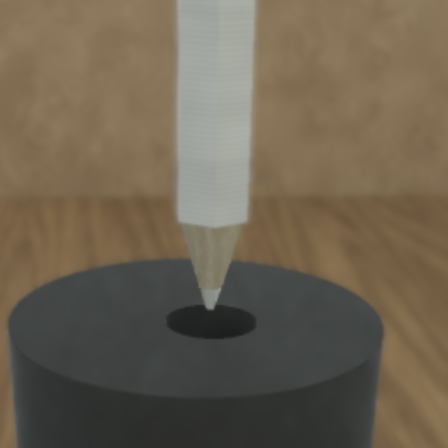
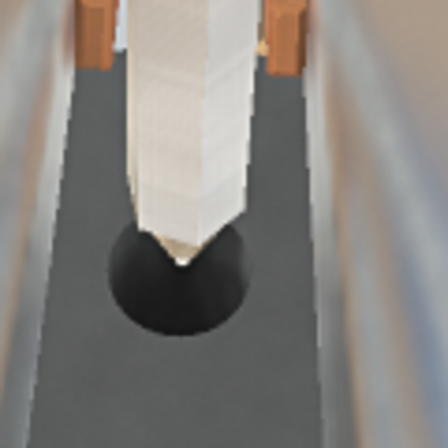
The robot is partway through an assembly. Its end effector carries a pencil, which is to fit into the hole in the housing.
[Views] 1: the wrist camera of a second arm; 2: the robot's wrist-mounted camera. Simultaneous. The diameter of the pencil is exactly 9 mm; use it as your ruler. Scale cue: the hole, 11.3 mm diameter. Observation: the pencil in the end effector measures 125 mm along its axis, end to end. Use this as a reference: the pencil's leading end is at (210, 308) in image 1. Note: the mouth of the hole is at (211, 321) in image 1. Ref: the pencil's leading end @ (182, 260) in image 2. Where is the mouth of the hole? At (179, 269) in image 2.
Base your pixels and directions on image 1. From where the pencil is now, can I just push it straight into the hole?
Yes. It's lined up and straight, so slide it straight in.
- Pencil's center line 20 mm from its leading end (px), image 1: (213, 136)
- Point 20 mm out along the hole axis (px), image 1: (214, 151)
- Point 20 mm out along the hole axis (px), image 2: (184, 142)
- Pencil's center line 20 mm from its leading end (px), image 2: (187, 131)
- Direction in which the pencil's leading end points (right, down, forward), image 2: [-0.05, 0.61, 0.79]
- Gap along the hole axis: 1.7 mm
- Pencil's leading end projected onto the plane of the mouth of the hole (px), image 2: (182, 270)
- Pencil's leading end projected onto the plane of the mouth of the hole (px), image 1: (209, 321)
